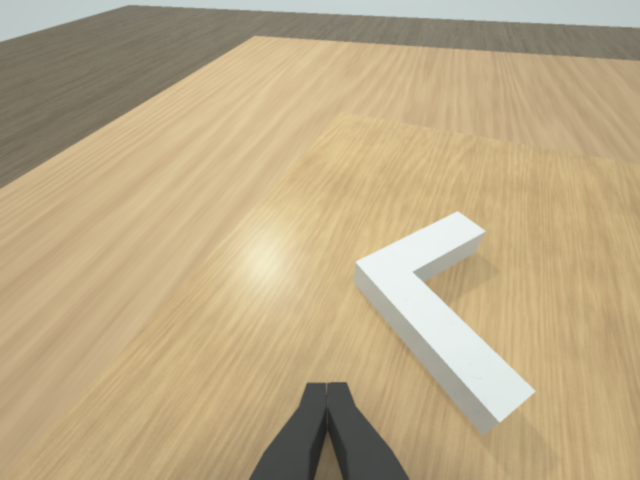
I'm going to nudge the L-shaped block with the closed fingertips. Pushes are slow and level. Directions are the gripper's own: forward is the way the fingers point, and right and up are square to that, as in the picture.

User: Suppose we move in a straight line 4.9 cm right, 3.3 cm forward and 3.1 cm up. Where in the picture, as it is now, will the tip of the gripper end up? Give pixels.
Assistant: (419, 300)

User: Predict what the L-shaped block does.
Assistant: It slides along with almost no turn.
